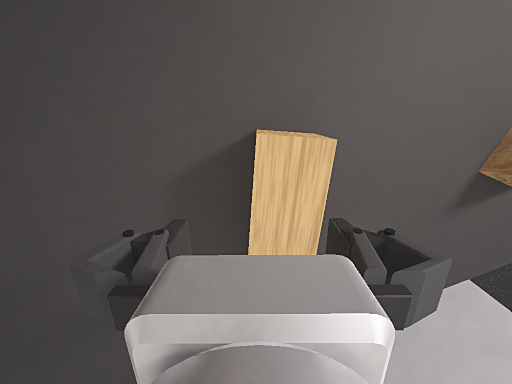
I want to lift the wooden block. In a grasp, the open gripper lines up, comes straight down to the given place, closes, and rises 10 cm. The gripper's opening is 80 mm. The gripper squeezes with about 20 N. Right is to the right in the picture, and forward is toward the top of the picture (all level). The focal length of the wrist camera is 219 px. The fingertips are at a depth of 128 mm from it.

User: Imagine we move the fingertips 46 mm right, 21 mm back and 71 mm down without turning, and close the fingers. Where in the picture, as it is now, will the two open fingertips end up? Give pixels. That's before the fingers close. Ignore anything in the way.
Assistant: (264, 217) and (351, 216)

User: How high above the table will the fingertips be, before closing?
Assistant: 41 mm

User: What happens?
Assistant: A finger hits the wooden block on the way in.

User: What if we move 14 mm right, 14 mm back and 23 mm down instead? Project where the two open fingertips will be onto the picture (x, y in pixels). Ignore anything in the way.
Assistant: (220, 237) and (334, 236)

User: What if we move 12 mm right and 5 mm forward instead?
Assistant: (210, 228) and (348, 228)

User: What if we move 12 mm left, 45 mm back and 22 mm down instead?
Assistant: (188, 274) and (295, 273)

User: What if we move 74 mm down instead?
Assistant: (213, 195) and (302, 194)

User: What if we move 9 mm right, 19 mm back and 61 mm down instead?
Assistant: (223, 220) and (314, 219)

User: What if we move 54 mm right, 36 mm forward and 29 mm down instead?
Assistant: (279, 166) and (401, 165)

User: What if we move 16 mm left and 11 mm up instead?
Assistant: (153, 247) and (302, 246)
